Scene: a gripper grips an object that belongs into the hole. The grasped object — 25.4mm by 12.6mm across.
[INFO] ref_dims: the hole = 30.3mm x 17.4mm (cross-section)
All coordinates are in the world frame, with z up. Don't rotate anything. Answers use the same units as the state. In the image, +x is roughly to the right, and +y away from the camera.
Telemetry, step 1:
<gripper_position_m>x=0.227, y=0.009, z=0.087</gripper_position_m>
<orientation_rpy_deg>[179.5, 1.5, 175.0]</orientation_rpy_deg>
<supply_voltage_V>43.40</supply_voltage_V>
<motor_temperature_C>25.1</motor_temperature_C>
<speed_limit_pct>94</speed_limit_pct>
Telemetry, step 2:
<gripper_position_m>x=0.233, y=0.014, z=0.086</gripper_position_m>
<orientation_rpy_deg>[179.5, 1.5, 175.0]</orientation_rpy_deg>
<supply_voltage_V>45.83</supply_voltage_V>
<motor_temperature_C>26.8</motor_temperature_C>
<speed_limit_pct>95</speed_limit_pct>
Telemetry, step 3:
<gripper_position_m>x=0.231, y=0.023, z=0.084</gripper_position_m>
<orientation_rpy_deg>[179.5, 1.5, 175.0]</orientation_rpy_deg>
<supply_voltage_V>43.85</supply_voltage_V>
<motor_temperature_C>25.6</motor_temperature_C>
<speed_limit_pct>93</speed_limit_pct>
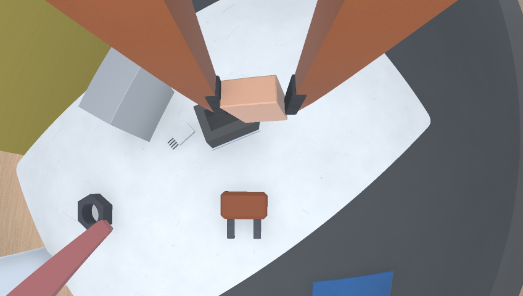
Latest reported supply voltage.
43.85 V
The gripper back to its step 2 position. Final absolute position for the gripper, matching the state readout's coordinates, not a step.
x=0.233, y=0.014, z=0.086
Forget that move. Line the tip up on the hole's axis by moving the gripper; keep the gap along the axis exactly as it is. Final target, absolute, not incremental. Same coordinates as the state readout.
x=0.204, y=0.035, z=0.084
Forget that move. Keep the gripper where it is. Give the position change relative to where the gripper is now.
x=0.000, y=0.000, z=0.000
